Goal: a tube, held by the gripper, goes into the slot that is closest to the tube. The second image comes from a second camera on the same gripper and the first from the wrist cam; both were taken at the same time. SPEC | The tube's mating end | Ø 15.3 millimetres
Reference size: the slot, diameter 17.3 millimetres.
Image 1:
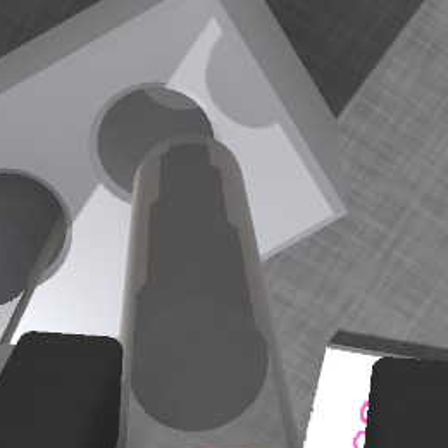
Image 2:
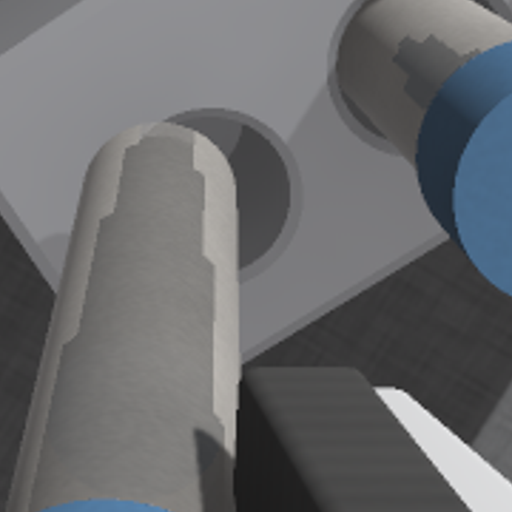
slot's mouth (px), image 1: [155, 146]
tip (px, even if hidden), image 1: [188, 184]
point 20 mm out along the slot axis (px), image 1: [137, 198]
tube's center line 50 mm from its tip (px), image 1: [198, 343]
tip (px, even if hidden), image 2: [159, 193]
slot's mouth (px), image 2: [208, 200]
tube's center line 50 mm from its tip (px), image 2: [137, 394]
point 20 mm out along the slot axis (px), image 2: [228, 251]
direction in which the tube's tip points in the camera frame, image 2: [0.15, -0.36, 0.92]
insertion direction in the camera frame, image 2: [0.05, -0.30, 0.95]
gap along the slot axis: 8 mm
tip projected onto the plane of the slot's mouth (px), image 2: [153, 176]
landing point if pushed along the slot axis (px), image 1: [193, 164]

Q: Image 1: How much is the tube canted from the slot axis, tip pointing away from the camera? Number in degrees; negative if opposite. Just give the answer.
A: 5.2

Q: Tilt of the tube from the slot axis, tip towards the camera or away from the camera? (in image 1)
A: away

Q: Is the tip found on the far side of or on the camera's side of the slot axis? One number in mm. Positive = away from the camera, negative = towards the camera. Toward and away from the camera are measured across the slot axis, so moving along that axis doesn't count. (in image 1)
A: 1

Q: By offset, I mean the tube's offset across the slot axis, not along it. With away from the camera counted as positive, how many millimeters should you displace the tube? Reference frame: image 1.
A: -1 mm

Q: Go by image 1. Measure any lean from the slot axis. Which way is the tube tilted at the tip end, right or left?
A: Left

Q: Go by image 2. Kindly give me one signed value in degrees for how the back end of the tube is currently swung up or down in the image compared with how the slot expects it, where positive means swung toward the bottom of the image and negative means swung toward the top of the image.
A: +4.1°

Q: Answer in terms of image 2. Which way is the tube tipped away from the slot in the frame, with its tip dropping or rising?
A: rising
